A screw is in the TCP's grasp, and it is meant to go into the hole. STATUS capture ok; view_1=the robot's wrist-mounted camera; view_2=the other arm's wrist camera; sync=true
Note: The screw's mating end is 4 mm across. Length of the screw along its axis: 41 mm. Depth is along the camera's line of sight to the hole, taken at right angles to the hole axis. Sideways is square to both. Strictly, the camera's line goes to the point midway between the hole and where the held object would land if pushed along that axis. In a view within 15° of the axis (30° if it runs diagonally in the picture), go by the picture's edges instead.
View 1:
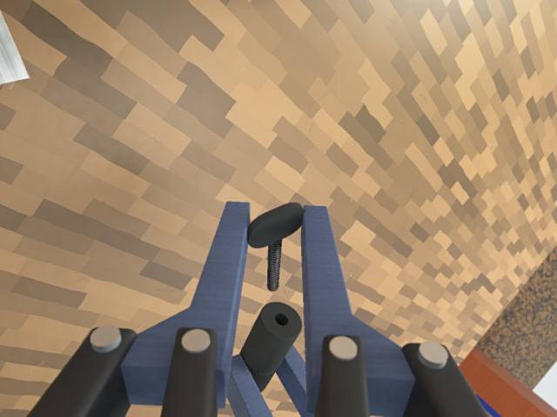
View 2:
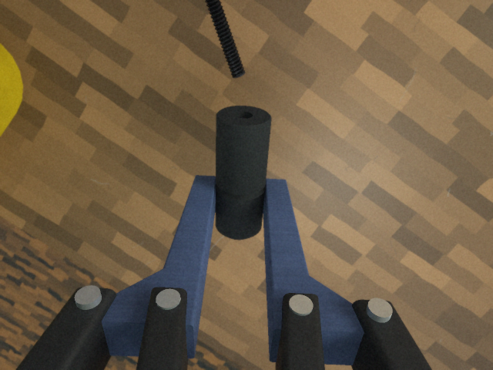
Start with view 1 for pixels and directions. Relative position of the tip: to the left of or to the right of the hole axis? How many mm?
7.7 mm left
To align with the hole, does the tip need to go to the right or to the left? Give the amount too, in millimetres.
7.7 mm right
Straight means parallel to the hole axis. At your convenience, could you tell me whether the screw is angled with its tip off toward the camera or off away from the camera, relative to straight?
Away
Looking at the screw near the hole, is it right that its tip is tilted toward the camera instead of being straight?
No
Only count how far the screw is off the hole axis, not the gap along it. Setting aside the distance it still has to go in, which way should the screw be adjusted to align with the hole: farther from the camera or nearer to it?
Nearer
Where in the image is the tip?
(272, 286)
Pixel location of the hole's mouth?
(281, 319)
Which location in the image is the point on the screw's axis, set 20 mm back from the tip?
(274, 254)
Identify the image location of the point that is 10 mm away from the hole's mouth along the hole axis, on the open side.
(292, 301)
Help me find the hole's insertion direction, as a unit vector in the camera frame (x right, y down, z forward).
[-0.33, 0.74, 0.58]
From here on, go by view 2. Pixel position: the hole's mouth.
(243, 114)
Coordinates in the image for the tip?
(238, 75)
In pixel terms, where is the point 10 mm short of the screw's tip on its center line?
(226, 39)
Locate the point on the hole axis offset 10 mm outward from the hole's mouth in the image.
(245, 77)
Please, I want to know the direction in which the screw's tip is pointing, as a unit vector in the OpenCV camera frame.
[0.32, 0.78, 0.54]
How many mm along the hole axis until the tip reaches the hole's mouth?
8.3 mm
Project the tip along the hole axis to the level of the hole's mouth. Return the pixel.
(237, 104)
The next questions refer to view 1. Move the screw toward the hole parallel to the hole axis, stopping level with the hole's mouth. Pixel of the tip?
(265, 301)
